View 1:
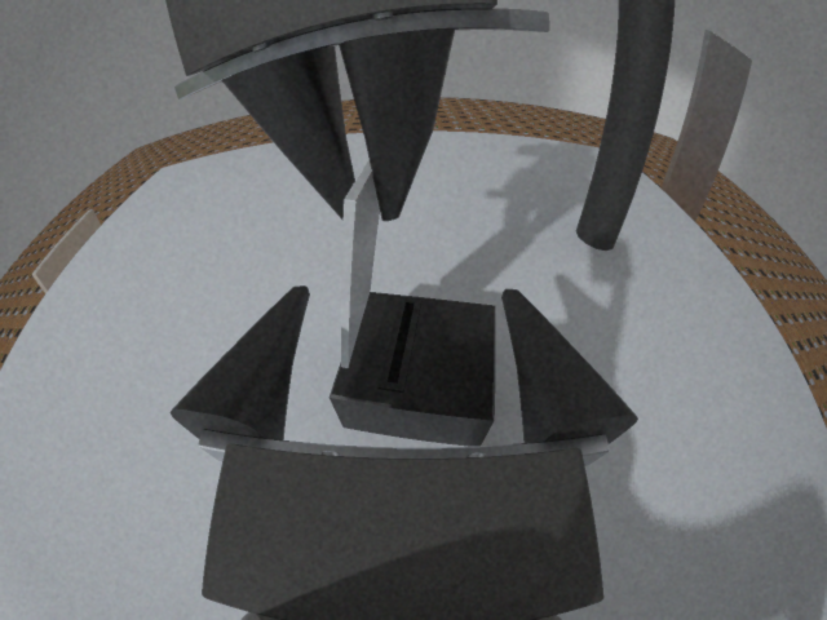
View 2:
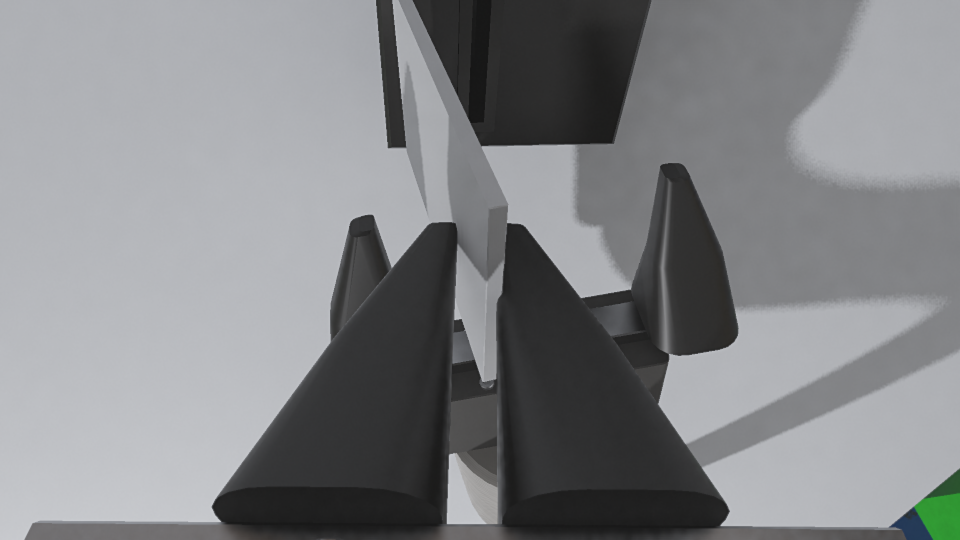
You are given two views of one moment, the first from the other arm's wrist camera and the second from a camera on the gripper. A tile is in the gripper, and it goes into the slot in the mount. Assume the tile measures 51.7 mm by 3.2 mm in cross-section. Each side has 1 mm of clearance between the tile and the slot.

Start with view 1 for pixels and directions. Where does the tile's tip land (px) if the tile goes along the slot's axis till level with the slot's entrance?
(359, 338)
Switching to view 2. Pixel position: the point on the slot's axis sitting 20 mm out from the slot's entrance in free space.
(487, 80)
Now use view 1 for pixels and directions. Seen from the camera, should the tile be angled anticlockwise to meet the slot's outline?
No
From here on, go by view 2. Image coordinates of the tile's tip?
(405, 76)
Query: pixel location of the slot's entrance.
(480, 44)
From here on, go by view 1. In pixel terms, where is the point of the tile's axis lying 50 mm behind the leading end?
(362, 247)
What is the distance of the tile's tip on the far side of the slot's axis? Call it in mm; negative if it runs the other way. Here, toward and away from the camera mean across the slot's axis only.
4
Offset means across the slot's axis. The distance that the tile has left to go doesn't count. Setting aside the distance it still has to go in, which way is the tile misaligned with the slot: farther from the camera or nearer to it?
Farther
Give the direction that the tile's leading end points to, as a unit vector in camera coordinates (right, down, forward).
[-0.16, 0.64, 0.75]
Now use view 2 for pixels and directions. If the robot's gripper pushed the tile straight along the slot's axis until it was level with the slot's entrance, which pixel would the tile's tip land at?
(404, 56)
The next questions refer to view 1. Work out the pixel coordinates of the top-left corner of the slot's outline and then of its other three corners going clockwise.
(405, 302), (414, 303), (397, 383), (386, 381)
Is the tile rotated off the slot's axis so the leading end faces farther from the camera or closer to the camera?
Farther
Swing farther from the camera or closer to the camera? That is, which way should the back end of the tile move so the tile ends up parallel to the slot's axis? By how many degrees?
Farther, 3°
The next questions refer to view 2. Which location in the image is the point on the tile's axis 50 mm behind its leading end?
(447, 187)
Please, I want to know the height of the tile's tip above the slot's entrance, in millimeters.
11 mm
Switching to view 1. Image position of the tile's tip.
(356, 325)
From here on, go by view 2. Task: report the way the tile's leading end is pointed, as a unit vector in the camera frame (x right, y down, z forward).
[-0.28, -0.72, 0.64]
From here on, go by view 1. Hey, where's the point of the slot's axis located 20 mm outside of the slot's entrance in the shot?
(400, 313)
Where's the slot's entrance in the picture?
(401, 339)
